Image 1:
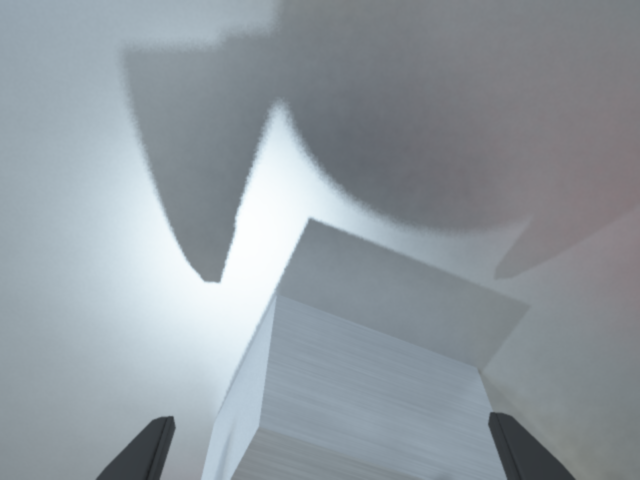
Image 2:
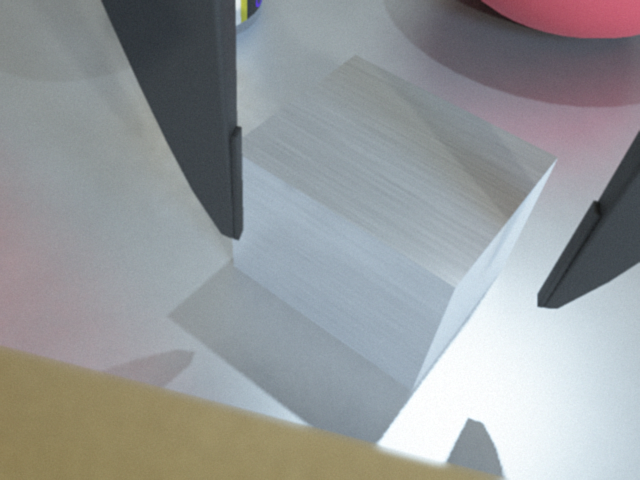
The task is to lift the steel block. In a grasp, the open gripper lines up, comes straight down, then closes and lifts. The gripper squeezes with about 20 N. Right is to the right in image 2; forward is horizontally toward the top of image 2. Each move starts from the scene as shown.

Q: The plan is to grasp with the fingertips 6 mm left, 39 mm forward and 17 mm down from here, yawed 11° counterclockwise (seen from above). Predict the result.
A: A finger hits the steel block on the way in.

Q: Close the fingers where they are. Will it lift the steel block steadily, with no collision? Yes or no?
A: No

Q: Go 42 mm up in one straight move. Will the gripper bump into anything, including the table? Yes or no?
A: No
